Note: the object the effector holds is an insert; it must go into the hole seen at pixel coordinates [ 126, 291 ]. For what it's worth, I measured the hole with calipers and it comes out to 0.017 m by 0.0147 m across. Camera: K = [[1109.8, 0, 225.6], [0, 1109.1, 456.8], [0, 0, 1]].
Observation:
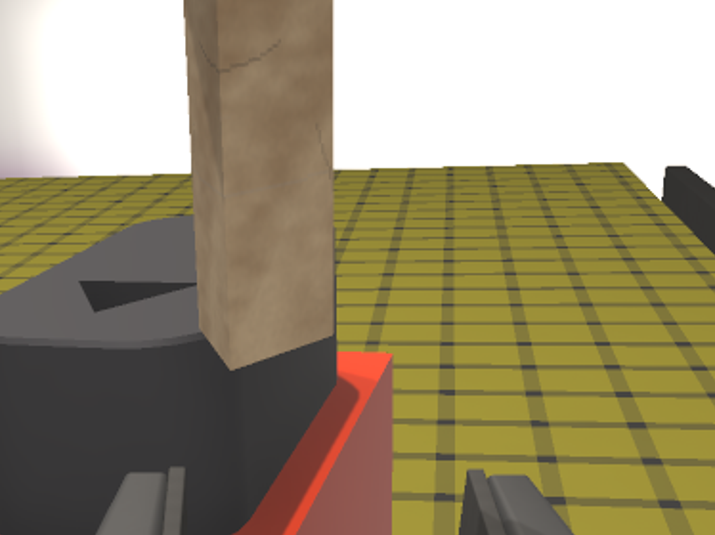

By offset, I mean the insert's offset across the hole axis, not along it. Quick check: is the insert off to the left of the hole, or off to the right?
It's off to the right.
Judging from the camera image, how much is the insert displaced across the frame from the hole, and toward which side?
13.4 mm toward the right
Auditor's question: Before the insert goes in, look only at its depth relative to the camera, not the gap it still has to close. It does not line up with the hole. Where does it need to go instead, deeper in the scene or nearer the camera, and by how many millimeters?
Deeper in the scene, 30.2 mm
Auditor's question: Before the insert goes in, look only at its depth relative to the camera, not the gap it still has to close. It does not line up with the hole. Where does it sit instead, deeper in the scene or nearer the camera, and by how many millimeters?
Nearer the camera, 30.2 mm
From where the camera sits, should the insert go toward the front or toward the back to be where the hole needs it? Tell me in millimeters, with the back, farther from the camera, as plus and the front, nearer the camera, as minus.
+30.2 mm
